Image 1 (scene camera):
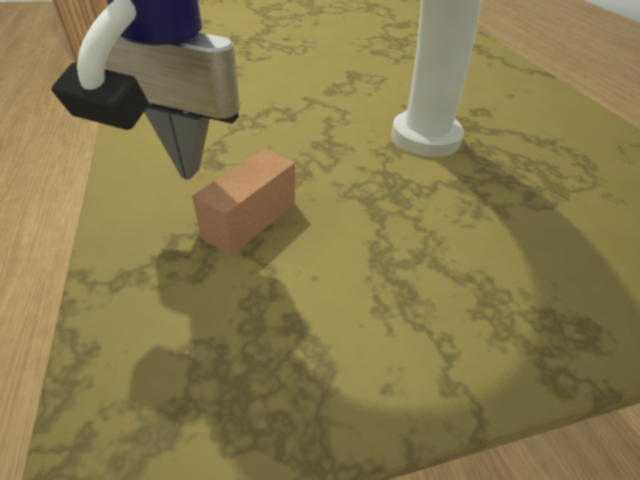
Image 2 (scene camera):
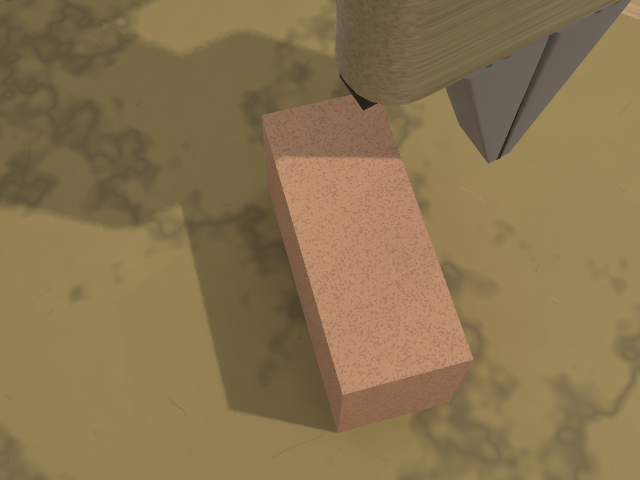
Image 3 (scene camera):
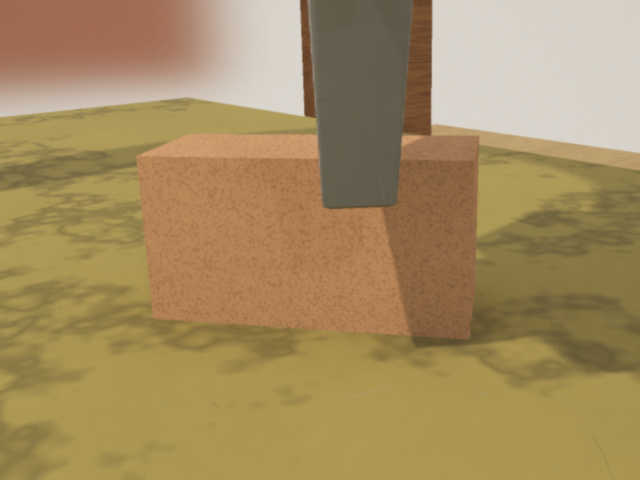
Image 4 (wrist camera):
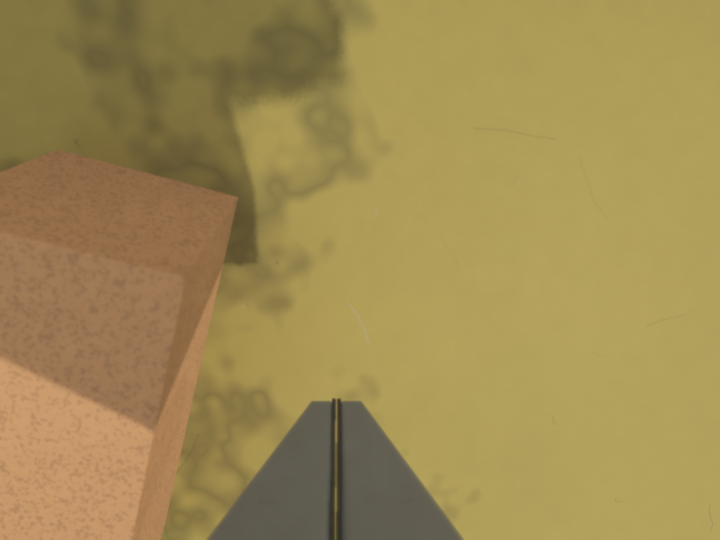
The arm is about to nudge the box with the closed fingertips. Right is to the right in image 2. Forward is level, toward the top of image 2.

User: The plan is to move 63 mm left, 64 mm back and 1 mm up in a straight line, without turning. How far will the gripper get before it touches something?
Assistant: About 25 mm
